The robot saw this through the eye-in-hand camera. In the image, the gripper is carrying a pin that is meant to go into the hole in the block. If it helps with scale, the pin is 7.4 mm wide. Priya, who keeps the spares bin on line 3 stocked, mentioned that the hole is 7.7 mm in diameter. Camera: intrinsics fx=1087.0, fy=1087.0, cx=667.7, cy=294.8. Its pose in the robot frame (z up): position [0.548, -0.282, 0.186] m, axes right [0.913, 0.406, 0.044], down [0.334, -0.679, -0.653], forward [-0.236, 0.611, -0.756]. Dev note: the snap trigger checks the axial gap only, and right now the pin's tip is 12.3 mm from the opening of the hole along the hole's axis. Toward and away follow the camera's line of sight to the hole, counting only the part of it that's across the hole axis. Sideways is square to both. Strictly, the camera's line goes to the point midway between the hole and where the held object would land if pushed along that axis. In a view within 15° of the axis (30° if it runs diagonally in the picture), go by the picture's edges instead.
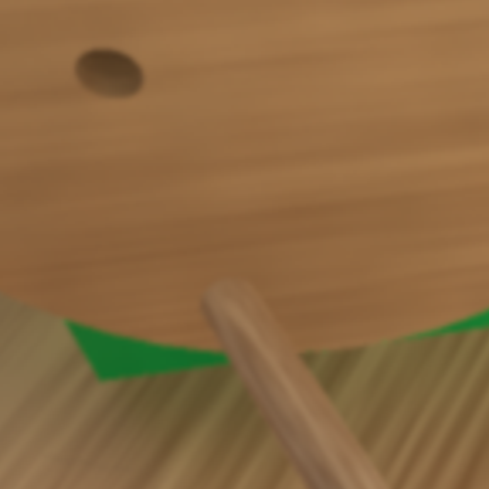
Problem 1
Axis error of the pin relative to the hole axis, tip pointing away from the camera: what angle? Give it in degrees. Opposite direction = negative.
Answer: 18
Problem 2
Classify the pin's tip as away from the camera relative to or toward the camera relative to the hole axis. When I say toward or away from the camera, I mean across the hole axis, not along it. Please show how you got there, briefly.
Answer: Tip at (227, 299), hole at (109, 74)
Gap along the axis ≈ 12.3 mm
Pushed straight in, it lands at (230, 236)
Its miss has a component of 143.3 px away from the camera
Scale that way ≈ 5.56 px/mm
Offset = 143.3 / 5.56 = 25.8 mm
Final answer: away
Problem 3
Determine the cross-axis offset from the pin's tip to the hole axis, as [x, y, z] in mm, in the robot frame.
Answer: [-5.5, -4.0, 29.9]
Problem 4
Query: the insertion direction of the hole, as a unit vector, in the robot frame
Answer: [-0.59, 0.80, 0.00]
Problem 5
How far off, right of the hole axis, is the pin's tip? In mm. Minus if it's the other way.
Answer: 16.6
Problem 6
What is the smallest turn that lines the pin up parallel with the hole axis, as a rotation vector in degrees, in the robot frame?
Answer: [9, 6, -23]
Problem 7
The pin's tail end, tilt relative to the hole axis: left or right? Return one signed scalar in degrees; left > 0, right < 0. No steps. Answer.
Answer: -18
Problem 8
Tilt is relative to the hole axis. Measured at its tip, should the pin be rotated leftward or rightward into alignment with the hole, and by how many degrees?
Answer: Rightward, 18°
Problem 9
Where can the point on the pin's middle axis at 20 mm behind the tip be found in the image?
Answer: (278, 380)
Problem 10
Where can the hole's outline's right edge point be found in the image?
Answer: (144, 80)
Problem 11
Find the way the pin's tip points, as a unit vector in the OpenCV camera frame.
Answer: [-0.58, -0.50, 0.64]
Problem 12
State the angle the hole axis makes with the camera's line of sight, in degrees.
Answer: 39
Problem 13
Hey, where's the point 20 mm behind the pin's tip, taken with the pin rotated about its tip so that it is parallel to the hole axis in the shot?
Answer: (220, 418)
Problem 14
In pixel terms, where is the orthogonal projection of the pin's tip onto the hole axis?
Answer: (98, 140)
